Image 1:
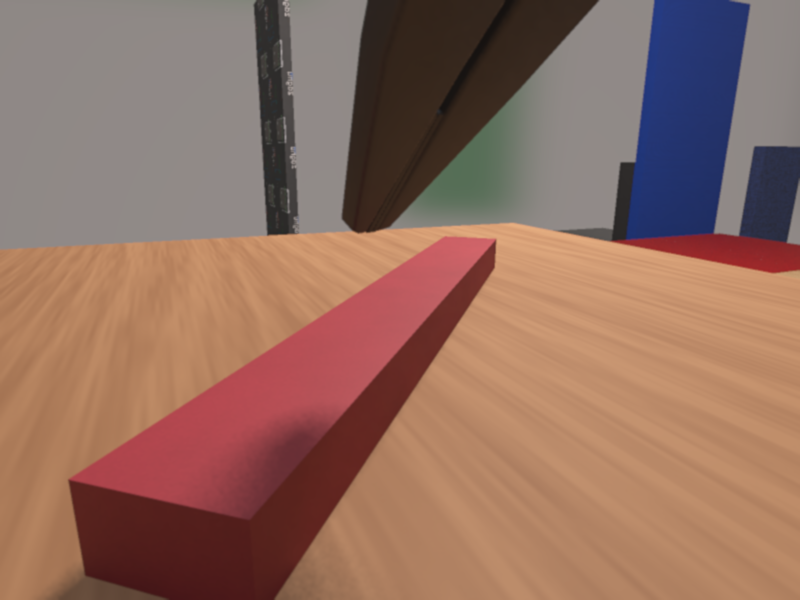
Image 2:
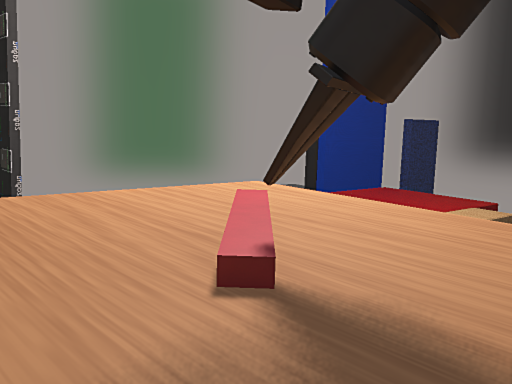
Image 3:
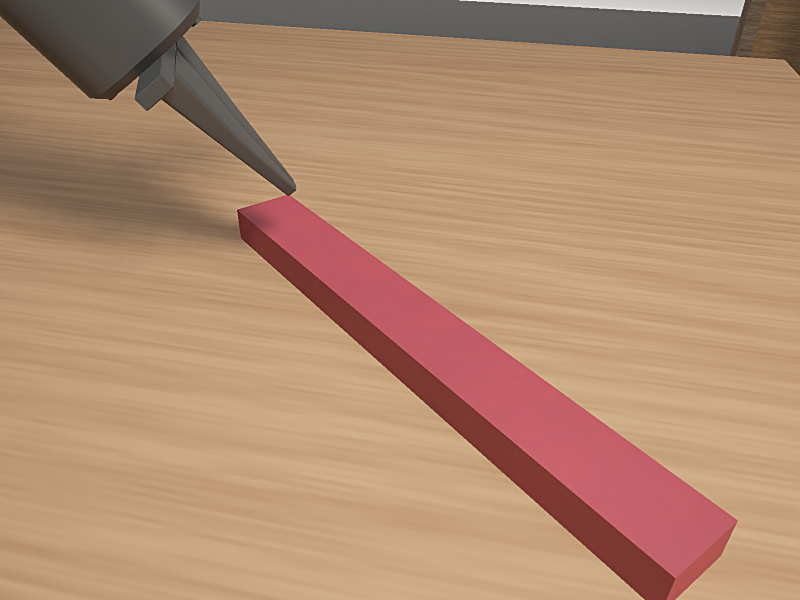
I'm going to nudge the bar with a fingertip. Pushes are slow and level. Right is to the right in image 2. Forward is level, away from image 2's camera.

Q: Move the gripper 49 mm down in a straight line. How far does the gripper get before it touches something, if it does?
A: About 33 mm
